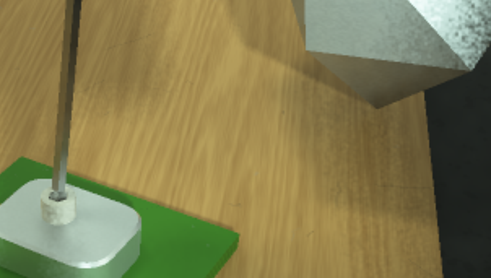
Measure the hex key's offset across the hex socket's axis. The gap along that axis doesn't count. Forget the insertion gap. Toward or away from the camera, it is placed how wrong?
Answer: Too far away from the camera
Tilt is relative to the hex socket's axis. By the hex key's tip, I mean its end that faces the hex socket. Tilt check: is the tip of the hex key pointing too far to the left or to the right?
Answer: left
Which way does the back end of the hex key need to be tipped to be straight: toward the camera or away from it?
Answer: The back end needs to be tipped toward the camera.
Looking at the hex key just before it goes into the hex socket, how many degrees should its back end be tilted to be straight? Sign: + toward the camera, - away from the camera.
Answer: +2°
